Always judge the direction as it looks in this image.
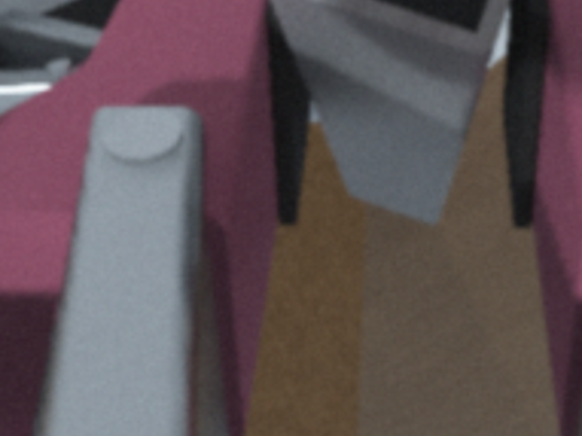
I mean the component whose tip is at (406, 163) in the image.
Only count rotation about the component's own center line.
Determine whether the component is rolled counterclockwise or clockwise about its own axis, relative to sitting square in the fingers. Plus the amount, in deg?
Clockwise, 18°
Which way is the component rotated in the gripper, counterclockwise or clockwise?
Clockwise
